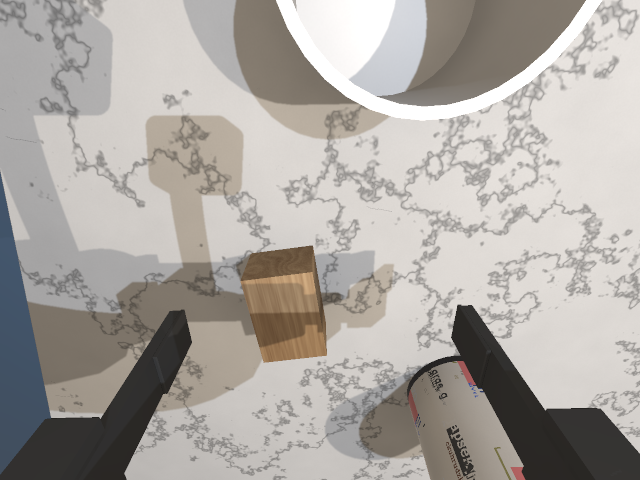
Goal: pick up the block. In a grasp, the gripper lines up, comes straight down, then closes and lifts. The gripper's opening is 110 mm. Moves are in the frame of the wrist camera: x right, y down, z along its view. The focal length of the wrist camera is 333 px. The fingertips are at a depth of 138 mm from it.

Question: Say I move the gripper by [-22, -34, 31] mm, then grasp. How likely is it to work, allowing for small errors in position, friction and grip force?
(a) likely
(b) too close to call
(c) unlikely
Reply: c

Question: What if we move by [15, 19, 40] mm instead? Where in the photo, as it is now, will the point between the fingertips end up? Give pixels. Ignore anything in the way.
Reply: [349, 339]

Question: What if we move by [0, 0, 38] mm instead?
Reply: [321, 305]

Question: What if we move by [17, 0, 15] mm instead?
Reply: [357, 315]

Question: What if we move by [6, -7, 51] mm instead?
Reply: [331, 288]

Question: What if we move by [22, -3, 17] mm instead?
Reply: [367, 306]

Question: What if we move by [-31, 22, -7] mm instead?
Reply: [241, 383]

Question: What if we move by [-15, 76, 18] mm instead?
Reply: [289, 476]
